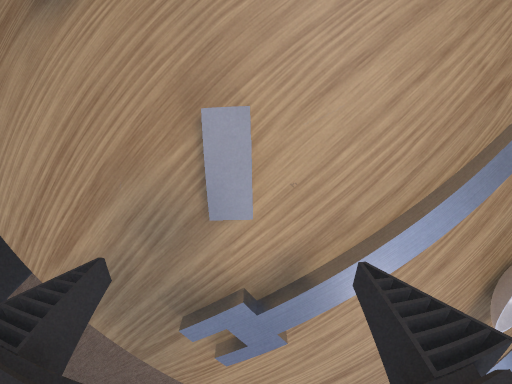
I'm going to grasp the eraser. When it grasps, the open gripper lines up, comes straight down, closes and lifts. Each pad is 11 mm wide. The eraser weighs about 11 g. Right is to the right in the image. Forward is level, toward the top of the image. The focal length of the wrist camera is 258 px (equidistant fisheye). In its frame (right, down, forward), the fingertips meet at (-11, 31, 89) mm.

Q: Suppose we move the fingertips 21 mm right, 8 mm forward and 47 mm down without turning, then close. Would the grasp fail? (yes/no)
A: no

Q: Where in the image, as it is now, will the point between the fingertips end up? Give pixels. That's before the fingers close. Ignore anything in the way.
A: (275, 207)

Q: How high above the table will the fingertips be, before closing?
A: 5 mm
